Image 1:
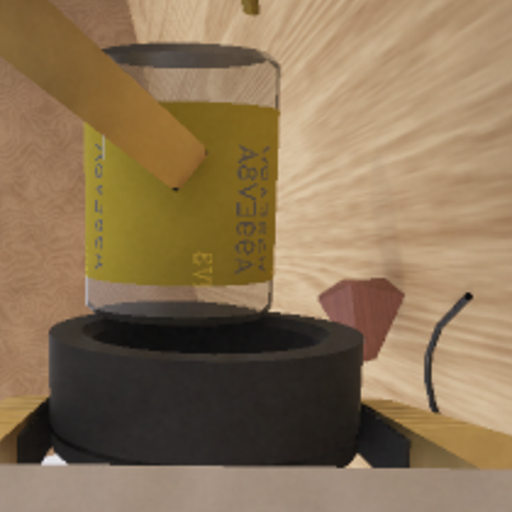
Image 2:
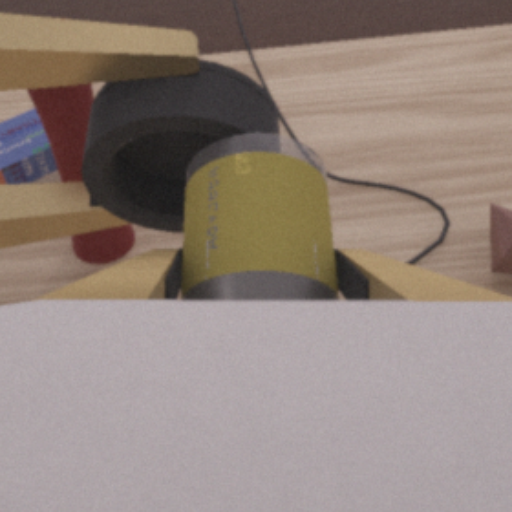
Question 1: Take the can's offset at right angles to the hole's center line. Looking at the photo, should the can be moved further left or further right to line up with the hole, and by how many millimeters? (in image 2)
Further left, 23.1 mm
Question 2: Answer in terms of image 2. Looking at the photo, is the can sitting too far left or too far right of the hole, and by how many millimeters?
Too far right, 23.1 mm
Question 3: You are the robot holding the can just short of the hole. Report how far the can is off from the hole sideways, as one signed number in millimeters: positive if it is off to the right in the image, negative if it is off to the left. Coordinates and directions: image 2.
+23.1 mm
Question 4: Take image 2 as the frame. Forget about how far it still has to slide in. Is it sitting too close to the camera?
Yes
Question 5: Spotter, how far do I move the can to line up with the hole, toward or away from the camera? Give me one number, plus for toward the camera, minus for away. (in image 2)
-5.7 mm
